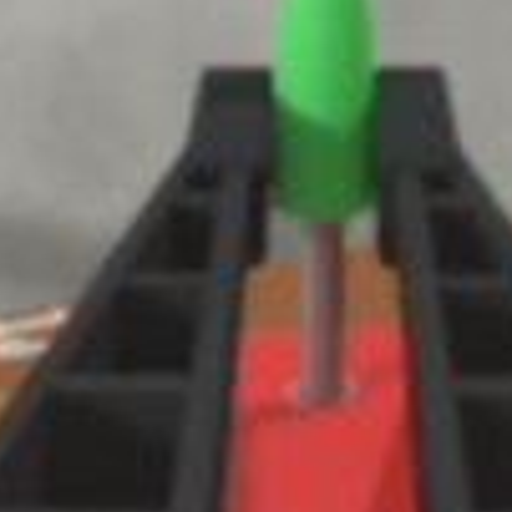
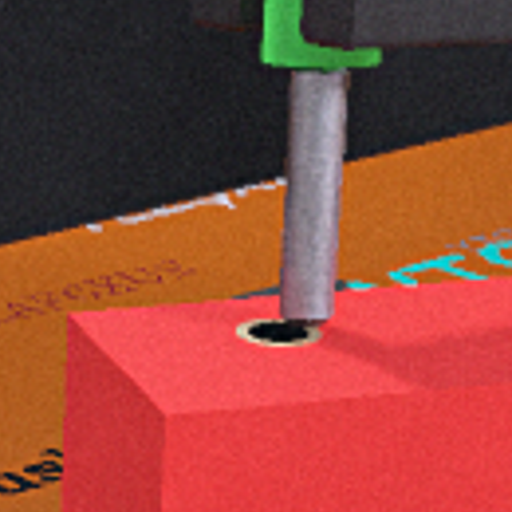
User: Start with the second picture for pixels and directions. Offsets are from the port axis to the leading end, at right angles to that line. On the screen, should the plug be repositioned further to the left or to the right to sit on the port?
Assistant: It should be repositioned further to the left.
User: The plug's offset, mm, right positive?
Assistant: 1.9 mm
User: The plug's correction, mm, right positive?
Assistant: -1.9 mm
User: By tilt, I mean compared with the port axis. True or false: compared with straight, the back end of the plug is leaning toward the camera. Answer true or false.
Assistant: false
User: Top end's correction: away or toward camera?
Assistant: toward
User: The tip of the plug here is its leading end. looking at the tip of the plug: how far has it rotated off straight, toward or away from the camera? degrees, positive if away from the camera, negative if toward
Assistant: -8.5°
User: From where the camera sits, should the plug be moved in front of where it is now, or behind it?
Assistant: in front
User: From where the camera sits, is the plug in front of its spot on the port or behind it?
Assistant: behind
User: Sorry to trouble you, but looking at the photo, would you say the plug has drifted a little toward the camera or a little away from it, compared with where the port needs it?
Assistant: away
